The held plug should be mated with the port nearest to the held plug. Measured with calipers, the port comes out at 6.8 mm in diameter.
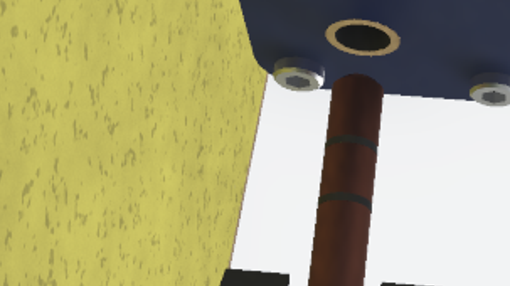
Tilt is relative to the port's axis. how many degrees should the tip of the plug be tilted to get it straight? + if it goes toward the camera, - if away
+4°
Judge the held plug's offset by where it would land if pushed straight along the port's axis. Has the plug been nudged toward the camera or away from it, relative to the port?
Away from it
